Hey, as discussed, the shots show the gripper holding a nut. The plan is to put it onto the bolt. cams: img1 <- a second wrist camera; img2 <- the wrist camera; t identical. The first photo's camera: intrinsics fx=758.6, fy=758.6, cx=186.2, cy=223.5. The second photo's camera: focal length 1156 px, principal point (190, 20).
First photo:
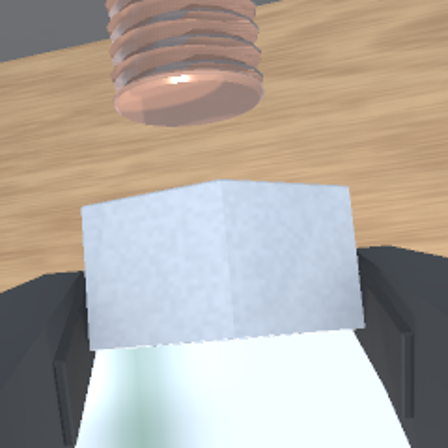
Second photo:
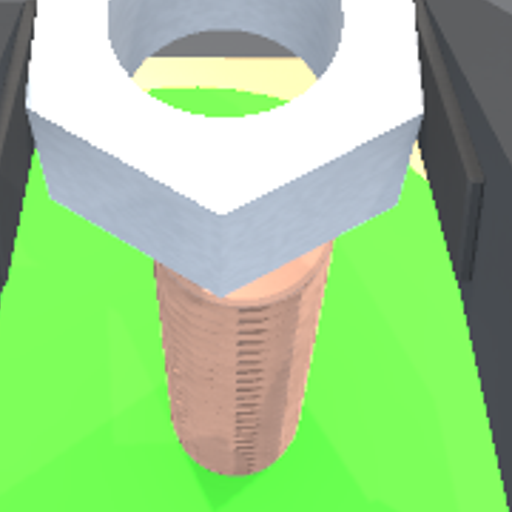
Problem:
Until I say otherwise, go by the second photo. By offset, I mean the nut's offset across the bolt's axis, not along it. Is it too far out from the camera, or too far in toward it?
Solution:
Too far out from the camera, 5 mm.
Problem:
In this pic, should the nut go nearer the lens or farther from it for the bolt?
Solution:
Nearer
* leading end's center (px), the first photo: (211, 209)
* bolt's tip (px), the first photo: (189, 105)
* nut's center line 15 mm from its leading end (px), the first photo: (220, 304)
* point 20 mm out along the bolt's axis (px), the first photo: (200, 233)
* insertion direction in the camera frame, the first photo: [-0.08, -0.98, 0.16]
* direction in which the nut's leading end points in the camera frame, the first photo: [-0.08, -0.98, 0.16]
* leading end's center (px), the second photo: (224, 115)
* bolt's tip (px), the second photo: (241, 215)
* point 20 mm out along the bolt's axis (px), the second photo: (244, 136)
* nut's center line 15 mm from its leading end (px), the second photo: (224, 43)
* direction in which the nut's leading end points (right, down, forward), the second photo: [0.02, 0.57, 0.82]
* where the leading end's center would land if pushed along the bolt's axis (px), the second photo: (223, 177)
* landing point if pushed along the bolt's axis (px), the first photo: (203, 114)
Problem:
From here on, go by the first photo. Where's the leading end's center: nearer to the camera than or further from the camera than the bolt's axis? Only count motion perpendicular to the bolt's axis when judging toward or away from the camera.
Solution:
further
